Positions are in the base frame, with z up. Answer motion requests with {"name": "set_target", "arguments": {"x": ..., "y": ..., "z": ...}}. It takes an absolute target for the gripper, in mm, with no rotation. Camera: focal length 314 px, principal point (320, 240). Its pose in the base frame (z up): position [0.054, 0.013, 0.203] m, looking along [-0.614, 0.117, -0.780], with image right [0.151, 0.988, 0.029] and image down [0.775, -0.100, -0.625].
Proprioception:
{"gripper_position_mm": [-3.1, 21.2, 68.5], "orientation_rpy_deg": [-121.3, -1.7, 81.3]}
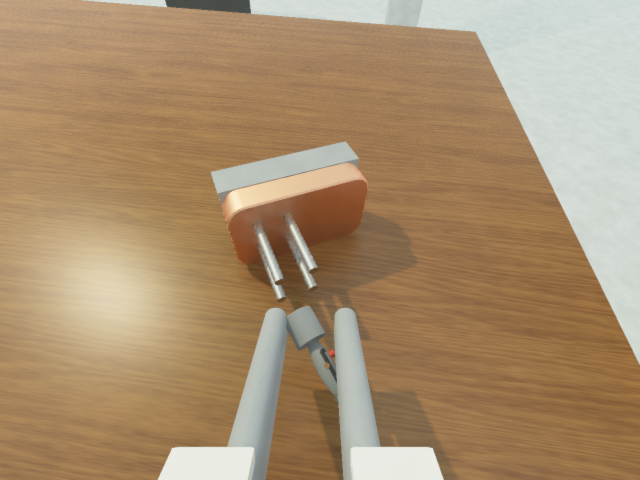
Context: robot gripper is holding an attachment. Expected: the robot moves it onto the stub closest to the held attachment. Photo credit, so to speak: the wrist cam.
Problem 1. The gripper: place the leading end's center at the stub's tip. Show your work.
Now at [-3.1, 21.2, 68.5]
Move by [-17.4, -6.4, 0.9]
x: -3.1 - 17.4 = -20.5
y: 21.2 - 6.4 = 14.8
z: 68.5 + 0.9 = 69.4
Final answer: {"name": "set_target", "arguments": {"x": -20.5, "y": 14.8, "z": 69.4}}
